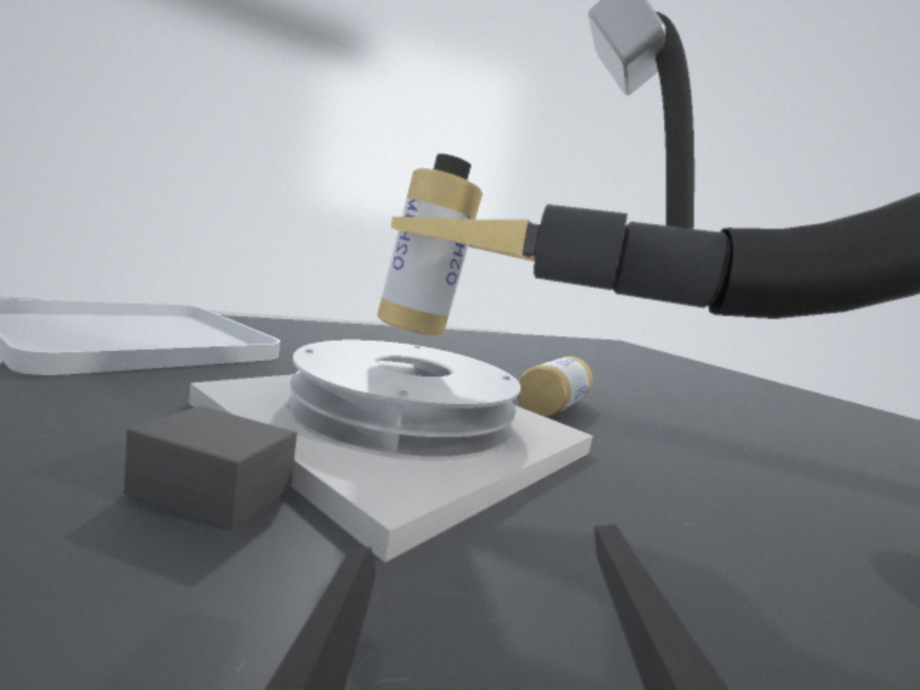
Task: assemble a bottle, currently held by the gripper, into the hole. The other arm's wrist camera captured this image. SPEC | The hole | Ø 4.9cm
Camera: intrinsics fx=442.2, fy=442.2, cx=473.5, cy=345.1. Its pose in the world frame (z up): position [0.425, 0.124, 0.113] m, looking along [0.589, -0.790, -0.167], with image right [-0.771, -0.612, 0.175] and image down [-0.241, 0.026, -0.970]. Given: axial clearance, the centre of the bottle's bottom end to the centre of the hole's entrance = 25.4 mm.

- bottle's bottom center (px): (410, 326)
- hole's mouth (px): (414, 365)
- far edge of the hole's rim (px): (415, 357)
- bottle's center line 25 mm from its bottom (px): (420, 288)
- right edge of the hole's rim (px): (451, 370)
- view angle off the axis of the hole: 76.6°
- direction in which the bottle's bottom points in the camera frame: [-0.28, 0.95, 0.16]
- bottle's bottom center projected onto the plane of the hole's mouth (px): (404, 364)
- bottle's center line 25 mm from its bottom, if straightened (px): (416, 287)
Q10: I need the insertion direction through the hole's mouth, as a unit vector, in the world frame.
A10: [0.00, 0.00, -1.00]
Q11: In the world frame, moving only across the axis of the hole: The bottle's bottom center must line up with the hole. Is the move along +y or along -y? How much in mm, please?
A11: -y, 5.4 mm
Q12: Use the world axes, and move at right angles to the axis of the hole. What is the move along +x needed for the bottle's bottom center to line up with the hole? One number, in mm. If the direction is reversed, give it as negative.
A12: -4.3
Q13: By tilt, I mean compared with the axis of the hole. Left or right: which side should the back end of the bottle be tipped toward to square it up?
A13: Left
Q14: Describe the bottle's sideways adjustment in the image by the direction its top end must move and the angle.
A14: Left, 5.9°
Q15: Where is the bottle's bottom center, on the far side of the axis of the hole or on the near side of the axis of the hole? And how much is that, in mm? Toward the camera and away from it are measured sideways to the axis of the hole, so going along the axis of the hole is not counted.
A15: Unclear from this view: probably between 6.0 mm to the near side and 11.0 mm to the far side. A closer look or another angle would help.
